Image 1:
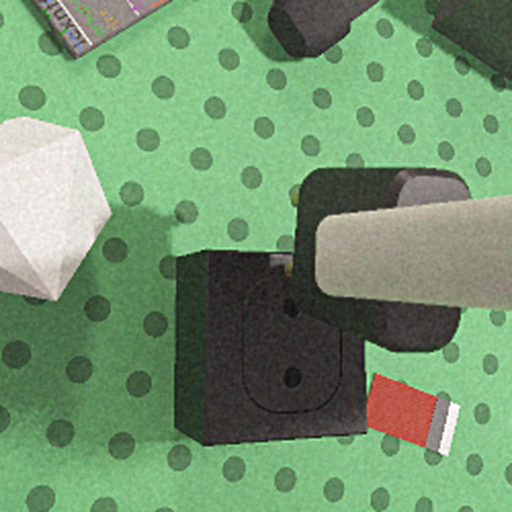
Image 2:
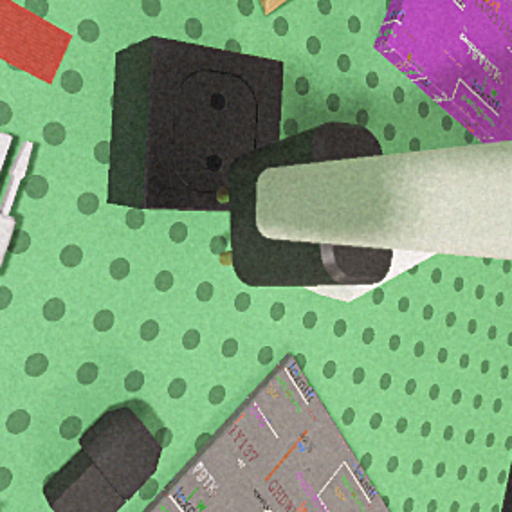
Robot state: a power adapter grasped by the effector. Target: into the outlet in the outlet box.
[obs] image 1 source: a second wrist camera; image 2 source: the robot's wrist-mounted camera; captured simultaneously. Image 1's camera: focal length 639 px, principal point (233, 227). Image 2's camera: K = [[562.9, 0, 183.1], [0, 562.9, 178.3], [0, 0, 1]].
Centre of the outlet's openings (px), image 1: (293, 342)
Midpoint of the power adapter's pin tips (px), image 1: (293, 234)
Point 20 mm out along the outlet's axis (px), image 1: (329, 346)
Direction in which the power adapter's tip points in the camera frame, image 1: [-0.37, -0.08, 0.93]
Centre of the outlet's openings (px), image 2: (216, 132)
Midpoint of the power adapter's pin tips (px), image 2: (222, 227)
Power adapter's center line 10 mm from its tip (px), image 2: (240, 223)
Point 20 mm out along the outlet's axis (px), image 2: (255, 128)
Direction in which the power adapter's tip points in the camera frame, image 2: [-0.46, 0.18, 0.87]
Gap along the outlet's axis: 4.1 mm
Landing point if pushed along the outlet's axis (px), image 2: (215, 225)
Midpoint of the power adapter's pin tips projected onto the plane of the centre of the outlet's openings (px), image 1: (287, 236)

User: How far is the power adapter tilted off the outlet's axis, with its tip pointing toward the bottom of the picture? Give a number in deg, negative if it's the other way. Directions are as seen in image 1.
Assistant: -11.6

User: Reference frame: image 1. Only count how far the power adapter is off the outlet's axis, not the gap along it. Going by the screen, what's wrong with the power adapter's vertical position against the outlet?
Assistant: It's high

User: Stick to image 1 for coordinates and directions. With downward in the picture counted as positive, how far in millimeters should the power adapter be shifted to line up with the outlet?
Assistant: +29.0 mm

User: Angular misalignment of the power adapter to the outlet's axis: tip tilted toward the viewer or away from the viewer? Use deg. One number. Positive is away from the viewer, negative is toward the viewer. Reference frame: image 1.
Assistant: -0.6

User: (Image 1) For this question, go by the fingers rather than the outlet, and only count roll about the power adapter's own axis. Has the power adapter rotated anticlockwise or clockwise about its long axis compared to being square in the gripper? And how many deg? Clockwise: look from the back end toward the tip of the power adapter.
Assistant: 0.5° anticlockwise
